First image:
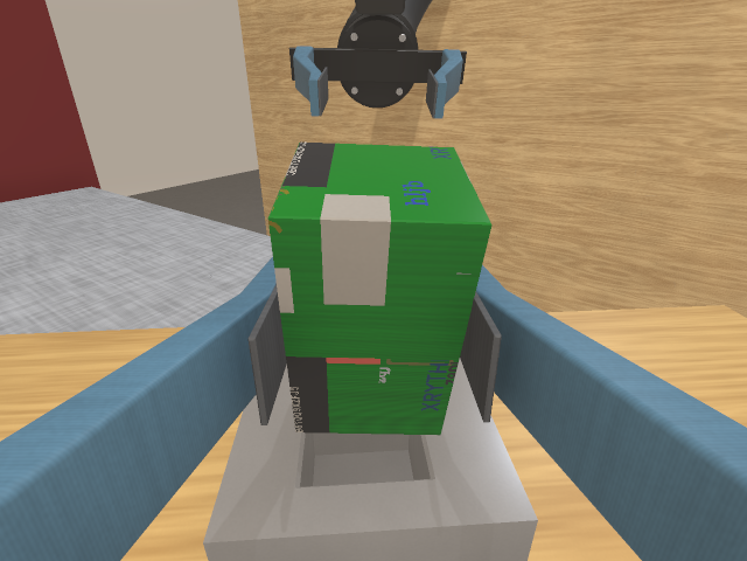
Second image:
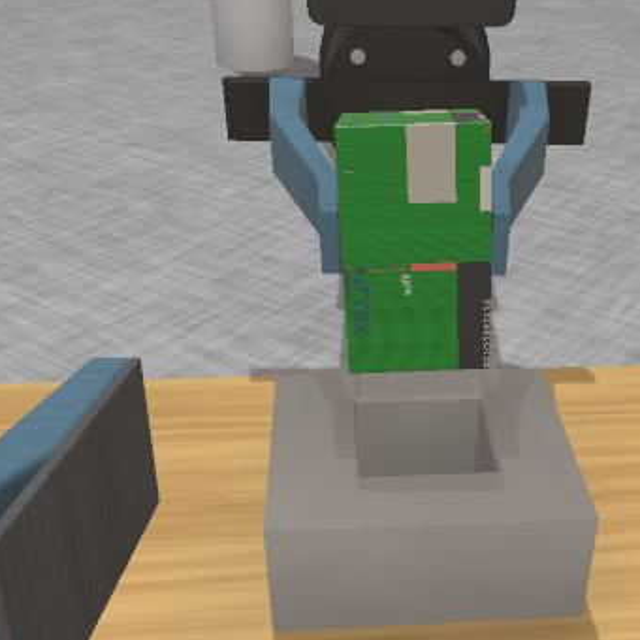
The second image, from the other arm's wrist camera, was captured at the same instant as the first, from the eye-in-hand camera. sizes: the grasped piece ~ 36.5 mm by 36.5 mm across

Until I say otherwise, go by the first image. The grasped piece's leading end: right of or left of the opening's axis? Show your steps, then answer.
Leading end at [368, 377], opening at [362, 429]
Gap along the axis ≈ 25.0 mm
Pushed straight in, it lands at [369, 440]
Its miss has a component of 6.4 px right
Scale that way ≈ 3.14 px/mm
Offset = 6.4 / 3.14 = 2.0 mm
So: Right
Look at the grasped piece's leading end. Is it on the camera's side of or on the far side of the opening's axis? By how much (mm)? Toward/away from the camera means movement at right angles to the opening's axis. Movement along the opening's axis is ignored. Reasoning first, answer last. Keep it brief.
The first image: leading end at [368, 377], opening at [362, 429]
The second image: leading end at [418, 348], opening at [424, 432]
Let g be the gap along the axis, d the offset away from the first image's camera, and s the offset to the right in the first image
s ≈ 2.0 mm
In the first image it looks 14.1 mm out along the axis: 0.7 g + 0.72 d - 0.01 s = 14.1
In the second image it looks 23.0 mm out along the axis: 0.82 g - 0.57 d - 0.04 s = 23.0
Solving: g = 24.9 mm, d = -4.6 mm
So: 4.6 mm to the camera's side
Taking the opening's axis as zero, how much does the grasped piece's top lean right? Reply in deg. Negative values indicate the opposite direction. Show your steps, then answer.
Leading end at [368, 377]
50 mm back along its center line: [376, 223]
If it were straight, that would be at [366, 206]
The difference has a component of 8.8 px right
At about 4.47 px/mm, that's 8.8 / 4.47 = 2.0 mm
Its top leans asin(2.0 / 50) = 2° that way, so its leading end points left
So: 2
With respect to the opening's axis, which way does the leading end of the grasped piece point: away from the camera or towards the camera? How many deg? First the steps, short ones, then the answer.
If it were straight, the grasped piece would be seen about 51° from end-on
It's seen about 40° from end-on
Its top leans 51 - 40 = 11° towards the camera, so its leading end points away from the camera
So: 11° away
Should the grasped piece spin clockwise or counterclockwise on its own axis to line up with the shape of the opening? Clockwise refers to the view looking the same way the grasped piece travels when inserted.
Counterclockwise
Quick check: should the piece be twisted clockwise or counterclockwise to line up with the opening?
counterclockwise
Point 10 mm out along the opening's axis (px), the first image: [362, 406]
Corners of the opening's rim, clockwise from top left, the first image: [309, 393], [411, 388], [430, 476], [299, 484]
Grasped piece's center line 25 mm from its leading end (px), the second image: [415, 258]
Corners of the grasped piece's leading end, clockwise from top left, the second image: [354, 331], [478, 326], [491, 368], [349, 374]
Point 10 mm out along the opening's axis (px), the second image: [425, 403]
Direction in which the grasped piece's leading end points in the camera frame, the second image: [0.03, 0.92, 0.38]
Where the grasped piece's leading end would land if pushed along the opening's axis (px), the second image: [416, 423]
